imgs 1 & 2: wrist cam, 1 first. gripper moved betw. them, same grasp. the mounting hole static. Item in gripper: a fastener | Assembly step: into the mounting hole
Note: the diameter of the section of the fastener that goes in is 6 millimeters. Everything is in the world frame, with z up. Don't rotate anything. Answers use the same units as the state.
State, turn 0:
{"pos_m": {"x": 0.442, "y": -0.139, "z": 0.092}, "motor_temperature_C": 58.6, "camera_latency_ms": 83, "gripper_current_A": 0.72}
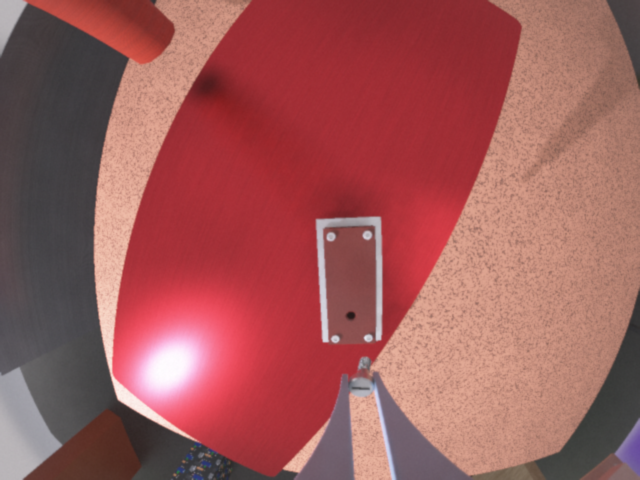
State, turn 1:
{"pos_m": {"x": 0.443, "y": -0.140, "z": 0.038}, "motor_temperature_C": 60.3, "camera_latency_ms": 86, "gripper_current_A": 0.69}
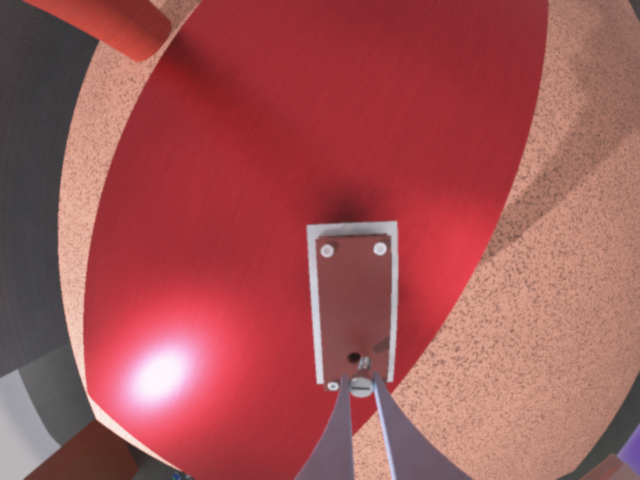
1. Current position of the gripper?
{"x": 0.443, "y": -0.140, "z": 0.038}
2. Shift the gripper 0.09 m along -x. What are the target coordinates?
{"x": 0.353, "y": -0.140, "z": 0.038}
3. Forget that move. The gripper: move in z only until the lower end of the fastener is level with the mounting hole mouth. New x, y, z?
{"x": 0.443, "y": -0.140, "z": 0.034}
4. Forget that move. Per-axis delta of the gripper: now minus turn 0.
{"x": 0.001, "y": -0.001, "z": -0.054}
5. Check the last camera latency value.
86 ms
